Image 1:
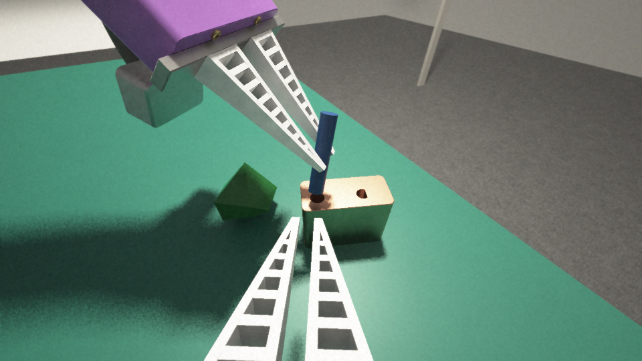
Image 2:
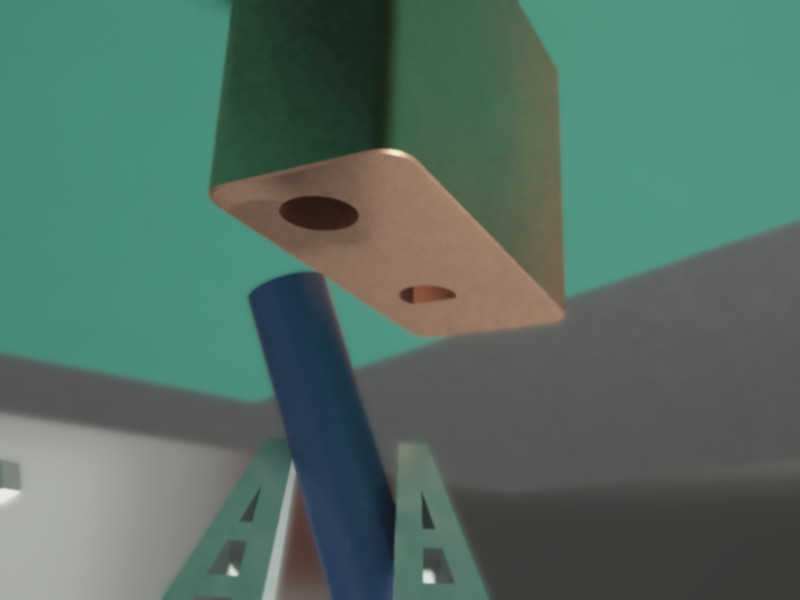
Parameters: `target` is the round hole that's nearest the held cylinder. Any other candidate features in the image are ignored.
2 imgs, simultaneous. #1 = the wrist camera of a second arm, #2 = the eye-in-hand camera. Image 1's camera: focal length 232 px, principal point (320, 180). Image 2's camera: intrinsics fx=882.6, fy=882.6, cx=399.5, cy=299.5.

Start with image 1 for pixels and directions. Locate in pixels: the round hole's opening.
(317, 197)

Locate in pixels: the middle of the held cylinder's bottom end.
(315, 190)

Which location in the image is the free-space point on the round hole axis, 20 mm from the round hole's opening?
(317, 178)

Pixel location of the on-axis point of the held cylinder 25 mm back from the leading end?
(321, 157)

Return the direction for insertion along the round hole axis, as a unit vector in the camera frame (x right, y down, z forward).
[-0.01, 0.71, 0.70]

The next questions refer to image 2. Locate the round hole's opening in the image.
(319, 213)

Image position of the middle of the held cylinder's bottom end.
(286, 289)

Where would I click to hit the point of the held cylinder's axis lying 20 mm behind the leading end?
(328, 431)

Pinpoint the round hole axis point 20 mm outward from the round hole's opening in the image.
(308, 353)

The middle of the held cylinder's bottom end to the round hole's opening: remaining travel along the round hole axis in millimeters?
11 mm

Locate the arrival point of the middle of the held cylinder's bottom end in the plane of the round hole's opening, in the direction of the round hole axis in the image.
(293, 214)

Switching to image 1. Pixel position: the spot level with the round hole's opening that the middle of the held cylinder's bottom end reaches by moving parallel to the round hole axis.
(315, 201)

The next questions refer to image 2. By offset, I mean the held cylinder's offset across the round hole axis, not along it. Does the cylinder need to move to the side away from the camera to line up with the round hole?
No

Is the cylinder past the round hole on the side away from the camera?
Yes

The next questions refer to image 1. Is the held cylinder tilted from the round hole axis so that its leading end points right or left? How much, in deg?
Left, 9°

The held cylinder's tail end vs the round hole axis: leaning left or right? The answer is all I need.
Right
